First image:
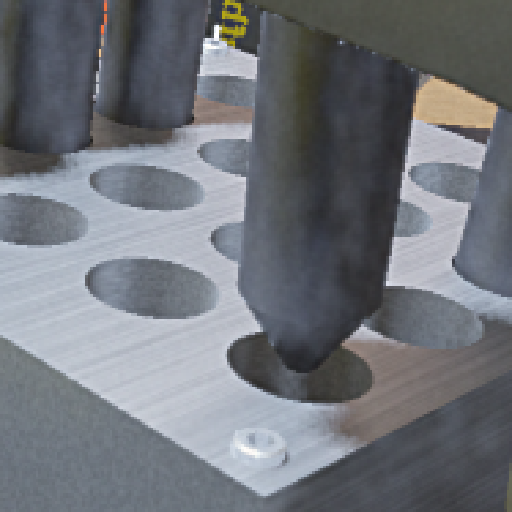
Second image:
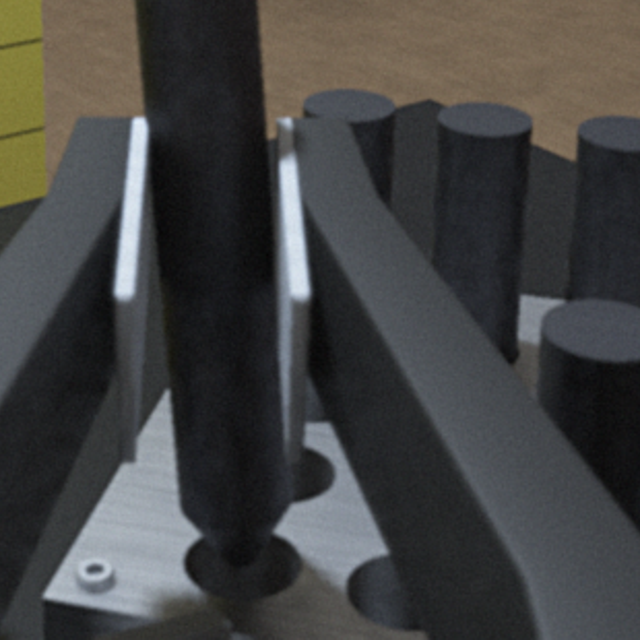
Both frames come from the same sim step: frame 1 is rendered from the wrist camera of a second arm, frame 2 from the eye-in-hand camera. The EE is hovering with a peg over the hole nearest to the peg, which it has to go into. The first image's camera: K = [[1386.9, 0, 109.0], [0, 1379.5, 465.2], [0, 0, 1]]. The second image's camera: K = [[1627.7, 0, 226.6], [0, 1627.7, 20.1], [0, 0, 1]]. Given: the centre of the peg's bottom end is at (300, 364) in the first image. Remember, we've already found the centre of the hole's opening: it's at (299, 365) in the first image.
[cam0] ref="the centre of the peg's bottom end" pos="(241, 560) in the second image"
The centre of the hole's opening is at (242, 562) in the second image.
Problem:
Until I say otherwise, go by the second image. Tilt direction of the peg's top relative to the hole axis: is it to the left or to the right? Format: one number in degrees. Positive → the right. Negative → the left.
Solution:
-5
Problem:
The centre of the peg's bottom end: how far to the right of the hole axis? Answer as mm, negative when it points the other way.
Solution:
-0.2
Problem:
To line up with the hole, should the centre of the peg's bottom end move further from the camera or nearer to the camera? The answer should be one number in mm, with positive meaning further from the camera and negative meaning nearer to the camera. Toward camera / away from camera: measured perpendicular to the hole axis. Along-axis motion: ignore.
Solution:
0.1
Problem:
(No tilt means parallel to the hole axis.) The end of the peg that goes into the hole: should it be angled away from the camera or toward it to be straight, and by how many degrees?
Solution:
Away from the camera, 3°
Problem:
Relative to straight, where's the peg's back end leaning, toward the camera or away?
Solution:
It's leaning away from the camera.
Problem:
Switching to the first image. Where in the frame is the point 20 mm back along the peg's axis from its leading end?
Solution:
(321, 199)
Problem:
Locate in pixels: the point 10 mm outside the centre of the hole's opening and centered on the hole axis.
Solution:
(317, 285)
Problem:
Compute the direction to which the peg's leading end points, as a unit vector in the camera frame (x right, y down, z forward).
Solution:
[-0.03, 0.81, 0.58]
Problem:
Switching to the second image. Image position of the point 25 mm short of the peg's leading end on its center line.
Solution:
(227, 397)
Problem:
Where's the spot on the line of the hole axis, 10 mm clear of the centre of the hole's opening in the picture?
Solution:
(243, 500)
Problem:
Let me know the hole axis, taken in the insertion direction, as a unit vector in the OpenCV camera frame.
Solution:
[-0.01, 0.95, 0.30]
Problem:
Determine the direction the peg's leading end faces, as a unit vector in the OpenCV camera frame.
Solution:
[0.07, 0.97, 0.25]
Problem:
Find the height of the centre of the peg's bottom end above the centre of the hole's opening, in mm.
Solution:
0.3
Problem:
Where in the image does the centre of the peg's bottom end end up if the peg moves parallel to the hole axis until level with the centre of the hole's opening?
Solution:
(240, 562)
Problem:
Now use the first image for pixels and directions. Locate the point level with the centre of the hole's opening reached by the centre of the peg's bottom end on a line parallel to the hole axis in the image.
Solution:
(300, 367)
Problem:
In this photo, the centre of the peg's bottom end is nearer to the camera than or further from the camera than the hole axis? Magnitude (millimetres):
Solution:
0.3 mm nearer
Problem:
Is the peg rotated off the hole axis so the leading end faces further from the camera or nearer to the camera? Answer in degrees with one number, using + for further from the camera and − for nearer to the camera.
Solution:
3
